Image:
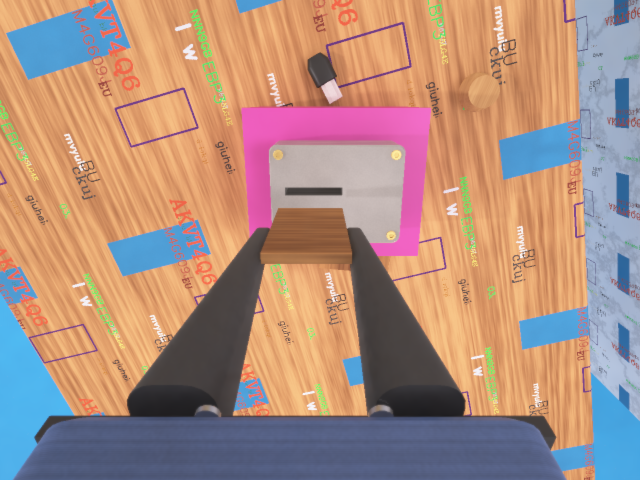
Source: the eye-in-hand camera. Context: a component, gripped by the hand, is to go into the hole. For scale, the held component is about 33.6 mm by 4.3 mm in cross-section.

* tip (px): (310, 212)
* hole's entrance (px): (313, 191)
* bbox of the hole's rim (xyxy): [284, 187, 342, 195]
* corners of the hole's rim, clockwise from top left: (284, 187), (342, 187), (342, 195), (285, 195)
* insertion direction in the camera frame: [0.01, -0.33, 0.94]
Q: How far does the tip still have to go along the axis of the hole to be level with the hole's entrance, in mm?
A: Hard to tell from nearly end-on: roughly 19 to 43 mm. A side view would help.
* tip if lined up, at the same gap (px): (312, 204)
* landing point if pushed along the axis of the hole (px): (311, 198)
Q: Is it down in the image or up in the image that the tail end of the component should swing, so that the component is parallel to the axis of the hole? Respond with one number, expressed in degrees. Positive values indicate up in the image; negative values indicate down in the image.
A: 0
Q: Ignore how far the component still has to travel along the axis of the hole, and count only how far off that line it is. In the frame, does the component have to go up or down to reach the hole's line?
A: It has to go up in the frame.
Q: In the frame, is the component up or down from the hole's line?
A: It's down from the line in the frame.
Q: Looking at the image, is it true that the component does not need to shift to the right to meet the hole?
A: No
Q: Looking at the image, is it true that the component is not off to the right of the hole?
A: Yes
